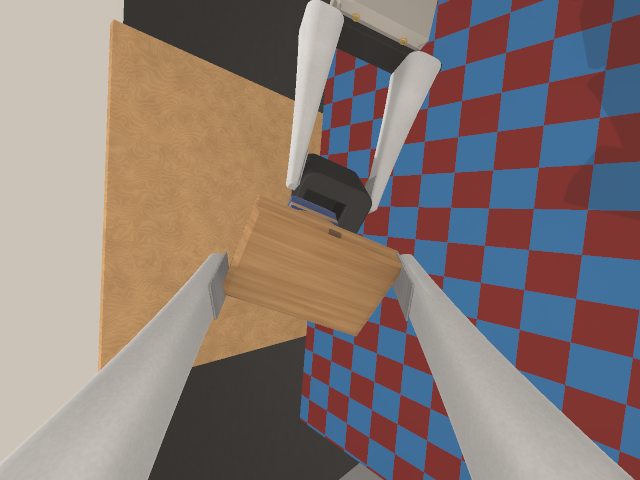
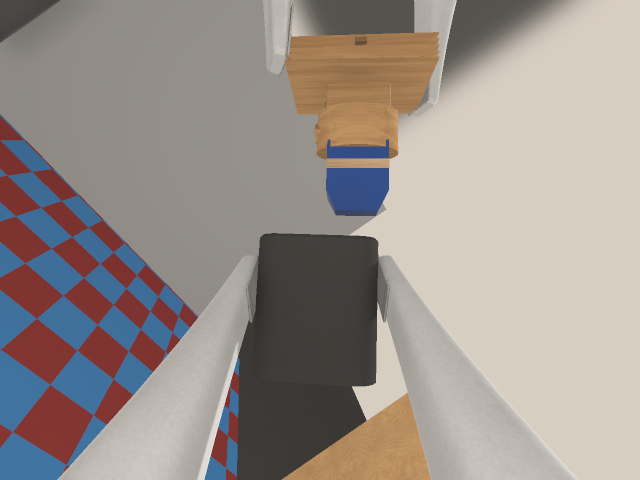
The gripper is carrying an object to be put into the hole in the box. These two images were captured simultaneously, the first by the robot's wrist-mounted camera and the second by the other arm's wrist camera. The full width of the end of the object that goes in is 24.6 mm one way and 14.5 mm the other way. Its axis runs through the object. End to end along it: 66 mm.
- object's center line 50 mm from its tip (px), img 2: [357, 100]
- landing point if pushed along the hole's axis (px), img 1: [307, 202]
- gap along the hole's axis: 12.1 mm
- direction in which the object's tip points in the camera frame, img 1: [-0.05, -0.48, 0.87]
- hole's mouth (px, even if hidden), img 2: [331, 241]
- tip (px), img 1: [307, 210]
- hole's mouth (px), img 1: [322, 208]
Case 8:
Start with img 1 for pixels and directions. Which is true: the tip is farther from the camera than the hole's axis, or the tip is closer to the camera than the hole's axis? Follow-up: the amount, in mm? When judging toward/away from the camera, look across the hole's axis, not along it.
closer, 4.9 mm
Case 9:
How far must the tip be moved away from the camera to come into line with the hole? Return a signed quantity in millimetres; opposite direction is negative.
4.9
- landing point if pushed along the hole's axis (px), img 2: [355, 242]
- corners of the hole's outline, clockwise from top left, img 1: [307, 189], [346, 206], [335, 227], [297, 211]
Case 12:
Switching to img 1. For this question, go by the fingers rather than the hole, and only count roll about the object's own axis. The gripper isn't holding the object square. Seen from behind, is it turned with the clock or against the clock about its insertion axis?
It's turned with the clock.
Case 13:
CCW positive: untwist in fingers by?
+24°
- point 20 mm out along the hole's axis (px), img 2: [333, 194]
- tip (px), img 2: [356, 213]
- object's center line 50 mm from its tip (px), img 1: [310, 258]
